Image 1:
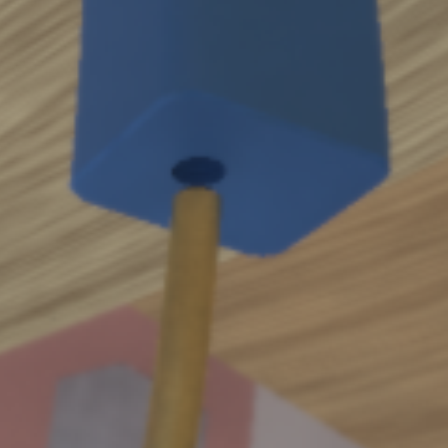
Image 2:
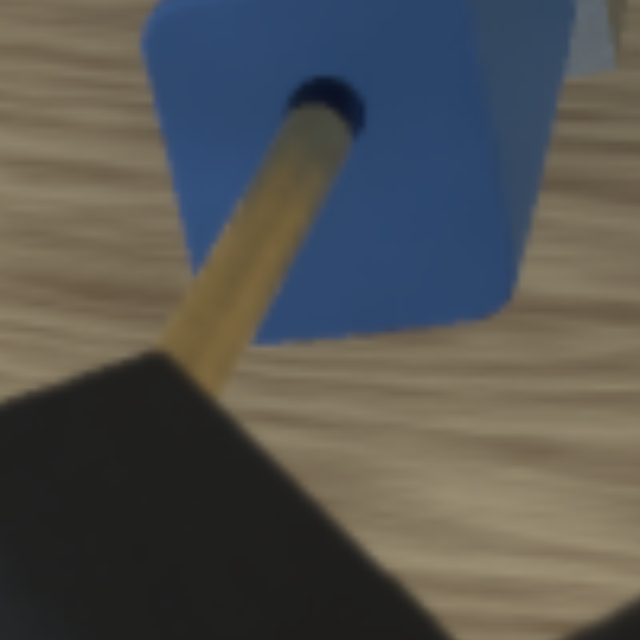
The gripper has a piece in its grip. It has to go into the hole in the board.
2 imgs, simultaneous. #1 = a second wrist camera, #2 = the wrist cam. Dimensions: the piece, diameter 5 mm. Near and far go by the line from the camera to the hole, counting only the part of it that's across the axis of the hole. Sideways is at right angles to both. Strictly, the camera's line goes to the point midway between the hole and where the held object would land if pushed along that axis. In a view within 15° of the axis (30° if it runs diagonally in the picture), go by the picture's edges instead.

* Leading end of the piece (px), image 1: (197, 195)
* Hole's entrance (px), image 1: (199, 171)
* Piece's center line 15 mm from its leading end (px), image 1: (183, 346)
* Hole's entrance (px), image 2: (325, 114)
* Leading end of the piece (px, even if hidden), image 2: (317, 134)
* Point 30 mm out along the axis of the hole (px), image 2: (210, 392)
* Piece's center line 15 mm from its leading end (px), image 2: (244, 271)
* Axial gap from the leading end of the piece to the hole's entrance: 2.6 mm
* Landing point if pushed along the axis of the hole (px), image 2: (325, 113)
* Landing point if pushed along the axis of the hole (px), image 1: (198, 171)
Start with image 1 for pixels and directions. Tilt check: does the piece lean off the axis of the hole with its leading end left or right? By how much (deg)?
2° right
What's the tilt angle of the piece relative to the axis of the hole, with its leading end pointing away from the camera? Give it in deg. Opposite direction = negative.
-5
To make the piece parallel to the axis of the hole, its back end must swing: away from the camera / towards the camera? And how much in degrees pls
5° towards
